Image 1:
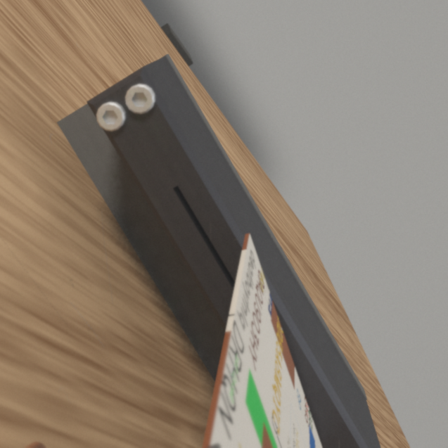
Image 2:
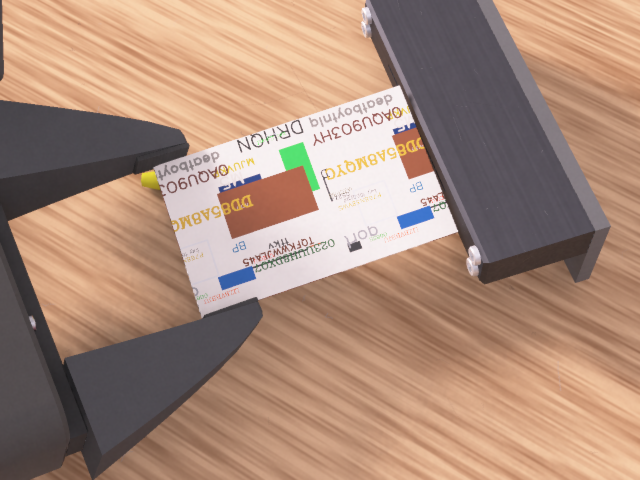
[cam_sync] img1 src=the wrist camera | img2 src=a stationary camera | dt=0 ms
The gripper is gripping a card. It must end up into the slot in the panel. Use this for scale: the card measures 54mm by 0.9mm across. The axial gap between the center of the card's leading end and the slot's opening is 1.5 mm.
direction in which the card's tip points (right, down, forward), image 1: [0.32, -0.29, 0.90]
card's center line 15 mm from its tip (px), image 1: (284, 386)
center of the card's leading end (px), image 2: (428, 157)

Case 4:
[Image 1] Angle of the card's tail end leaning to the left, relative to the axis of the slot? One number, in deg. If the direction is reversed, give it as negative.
4

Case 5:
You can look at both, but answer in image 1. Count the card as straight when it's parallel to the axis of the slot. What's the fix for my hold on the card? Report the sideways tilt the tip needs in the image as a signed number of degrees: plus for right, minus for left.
-4°
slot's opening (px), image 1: (237, 291)

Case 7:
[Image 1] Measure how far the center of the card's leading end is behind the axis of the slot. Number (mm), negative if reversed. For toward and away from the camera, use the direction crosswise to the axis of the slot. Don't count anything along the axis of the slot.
11.9

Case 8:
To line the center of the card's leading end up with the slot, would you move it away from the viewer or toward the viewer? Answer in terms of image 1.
toward
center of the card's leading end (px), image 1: (285, 345)
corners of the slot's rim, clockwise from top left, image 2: (389, 66), (444, 188), (444, 190), (389, 68)

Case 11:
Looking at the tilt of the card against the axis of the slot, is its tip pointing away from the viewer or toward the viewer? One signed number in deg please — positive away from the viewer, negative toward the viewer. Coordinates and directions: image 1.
-2

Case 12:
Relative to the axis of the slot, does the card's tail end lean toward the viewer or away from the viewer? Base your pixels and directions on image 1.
away
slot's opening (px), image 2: (415, 126)
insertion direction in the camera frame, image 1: [0.25, -0.25, 0.93]
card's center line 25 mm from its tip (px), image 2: (356, 181)

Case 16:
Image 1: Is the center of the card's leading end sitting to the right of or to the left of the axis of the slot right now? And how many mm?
9.6 mm right

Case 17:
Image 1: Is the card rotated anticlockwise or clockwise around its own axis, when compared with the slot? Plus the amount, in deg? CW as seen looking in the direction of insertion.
11° clockwise

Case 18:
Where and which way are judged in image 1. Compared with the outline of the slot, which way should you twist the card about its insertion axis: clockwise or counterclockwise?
Twist it counterclockwise.
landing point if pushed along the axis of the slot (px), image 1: (285, 341)
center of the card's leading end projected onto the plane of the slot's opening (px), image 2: (432, 156)
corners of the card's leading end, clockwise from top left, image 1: (247, 239), (251, 238), (321, 443), (317, 444)
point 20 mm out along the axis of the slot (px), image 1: (235, 337)
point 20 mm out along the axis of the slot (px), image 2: (359, 142)
